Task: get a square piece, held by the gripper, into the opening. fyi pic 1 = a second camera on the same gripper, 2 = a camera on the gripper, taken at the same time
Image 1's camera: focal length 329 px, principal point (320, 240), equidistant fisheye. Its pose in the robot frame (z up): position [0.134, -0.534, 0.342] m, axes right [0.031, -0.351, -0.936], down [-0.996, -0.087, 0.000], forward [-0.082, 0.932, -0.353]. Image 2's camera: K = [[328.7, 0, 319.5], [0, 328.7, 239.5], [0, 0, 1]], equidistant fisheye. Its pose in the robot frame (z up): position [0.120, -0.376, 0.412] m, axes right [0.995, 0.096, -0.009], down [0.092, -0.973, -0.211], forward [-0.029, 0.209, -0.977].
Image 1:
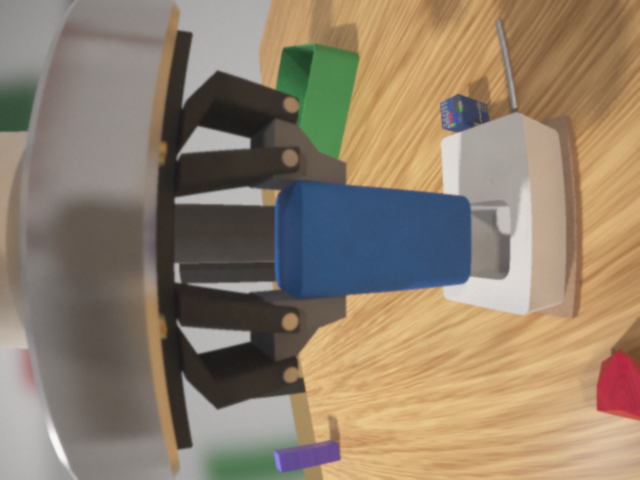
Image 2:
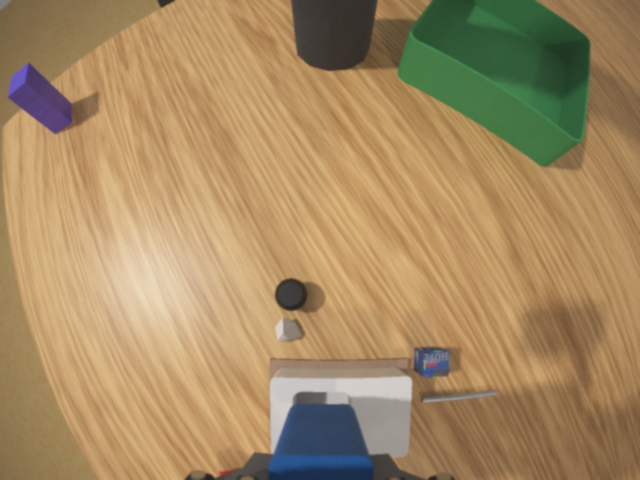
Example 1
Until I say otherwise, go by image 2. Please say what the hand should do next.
It's lined up and straight, so guide it straight in.
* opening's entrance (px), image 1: (480, 240)
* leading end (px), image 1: (441, 239)
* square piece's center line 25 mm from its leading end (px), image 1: (387, 239)
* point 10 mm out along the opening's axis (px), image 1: (465, 240)
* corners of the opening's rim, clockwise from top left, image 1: (454, 205), (509, 198), (509, 281), (454, 274)
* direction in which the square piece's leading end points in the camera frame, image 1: [0.94, 0.00, 0.35]
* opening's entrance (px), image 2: (321, 419)
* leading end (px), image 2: (321, 433)
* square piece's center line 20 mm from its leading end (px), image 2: (321, 449)
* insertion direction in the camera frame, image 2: [0.01, 0.21, 0.98]
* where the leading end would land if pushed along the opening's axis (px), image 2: (321, 419)
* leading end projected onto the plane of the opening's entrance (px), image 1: (480, 239)
